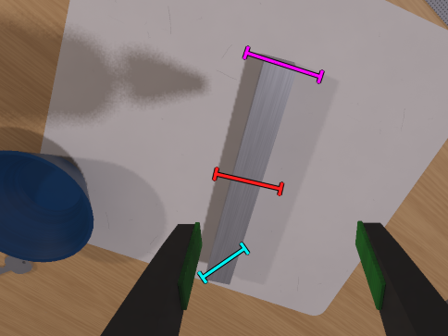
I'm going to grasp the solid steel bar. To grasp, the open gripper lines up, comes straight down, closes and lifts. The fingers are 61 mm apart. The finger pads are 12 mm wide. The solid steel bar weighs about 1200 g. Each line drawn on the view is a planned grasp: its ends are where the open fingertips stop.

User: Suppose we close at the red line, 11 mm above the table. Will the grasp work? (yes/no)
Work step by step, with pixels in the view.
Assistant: Open fingertips: [215, 173] and [280, 188]
Way in: clear.
The fingers overlap it by 15 mm from their tips.
Width at the pads: 25 mm
Once gripped, the pads press on it head-on.
Weight: about 1200 g
Center of mass: [245, 181], 1 mm horizontally from the middle of where it's gripped
The pads can hold that.
Answer: yes
